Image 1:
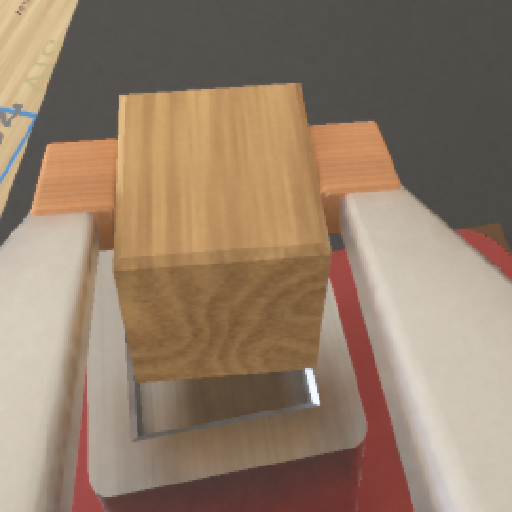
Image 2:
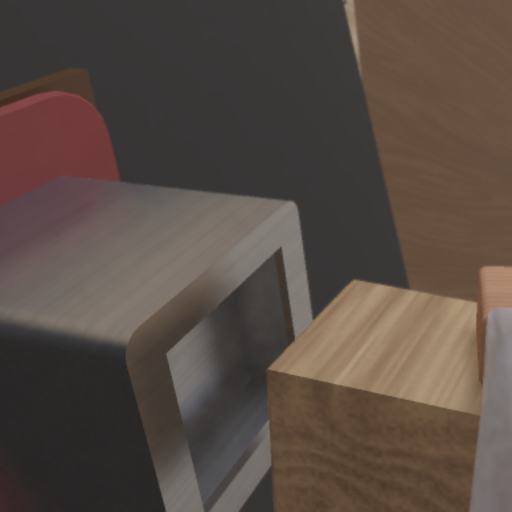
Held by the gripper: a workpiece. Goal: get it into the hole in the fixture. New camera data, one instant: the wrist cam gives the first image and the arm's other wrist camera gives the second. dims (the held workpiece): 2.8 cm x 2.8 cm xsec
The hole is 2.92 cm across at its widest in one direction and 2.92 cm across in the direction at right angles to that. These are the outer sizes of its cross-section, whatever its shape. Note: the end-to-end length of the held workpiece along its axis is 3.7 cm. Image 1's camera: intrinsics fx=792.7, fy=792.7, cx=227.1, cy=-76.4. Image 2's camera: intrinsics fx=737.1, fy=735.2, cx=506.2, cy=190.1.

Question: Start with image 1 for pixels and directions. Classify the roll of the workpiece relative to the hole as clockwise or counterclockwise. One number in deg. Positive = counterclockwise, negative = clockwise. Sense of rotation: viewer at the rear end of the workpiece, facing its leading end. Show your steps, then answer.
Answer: Across its leading end, its midline runs from (144, 296) to (295, 284)
Matched to the hole, that would run from (144, 301) to (294, 278)
So it's rolled about 4° clockwise
Answer: -4
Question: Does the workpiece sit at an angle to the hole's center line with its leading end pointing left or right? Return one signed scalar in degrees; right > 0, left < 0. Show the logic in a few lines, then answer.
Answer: Leading end at (220, 290)
30 mm back along its center line: (216, 190)
If it were straight, that would be at (205, 192)
The difference has a component of 11.5 px right
At about 6.88 px/mm, that's 11.5 / 6.88 = 1.7 mm
Its rear end leans asin(1.7 / 30) = 3° that way, so its leading end points left
Answer: -3
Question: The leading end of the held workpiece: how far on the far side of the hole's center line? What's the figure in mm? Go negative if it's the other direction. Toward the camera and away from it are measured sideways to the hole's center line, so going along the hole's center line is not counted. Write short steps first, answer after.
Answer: Image 1: leading end at (220, 290), hole at (213, 326)
Image 2: leading end at (311, 392), hole at (245, 373)
Let g be the gap along the axis, d the offset away from image 1's camera, and s the offset to the right in image 1
s ≈ 2.3 mm
In image 1 it looks 5.2 mm out along the axis: 0.41 g + 0.91 d - 0.02 s = 5.2
In image 2 it looks 10.9 mm out along the axis: 0.87 g + 0.35 d + 0.34 s = 10.9
Solving: g = 11.4 mm, d = 0.6 mm
Answer: 0.6
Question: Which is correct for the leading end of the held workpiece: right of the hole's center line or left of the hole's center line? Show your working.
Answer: Leading end at (220, 290), hole at (213, 326)
Gap along the axis ≈ 11.3 mm
Pushed straight in, it lands at (224, 320)
Its miss has a component of 12.8 px right
Scale that way ≈ 5.64 px/mm
Offset = 12.8 / 5.64 = 2.3 mm
Answer: right
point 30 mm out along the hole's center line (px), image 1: (197, 239)
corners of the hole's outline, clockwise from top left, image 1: (126, 263), (277, 236), (312, 399), (136, 434)
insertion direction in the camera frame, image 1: [0.07, 0.77, 0.64]
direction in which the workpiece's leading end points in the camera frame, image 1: [0.01, 0.77, 0.63]
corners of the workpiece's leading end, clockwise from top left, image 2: (345, 286), (346, 408), (274, 510), (266, 370)
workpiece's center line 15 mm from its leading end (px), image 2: (397, 411)
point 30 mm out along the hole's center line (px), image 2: (417, 402)
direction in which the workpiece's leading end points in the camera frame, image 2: [-0.97, -0.15, 0.20]
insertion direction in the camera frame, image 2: [-0.97, -0.10, 0.22]
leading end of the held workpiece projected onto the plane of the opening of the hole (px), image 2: (250, 381)
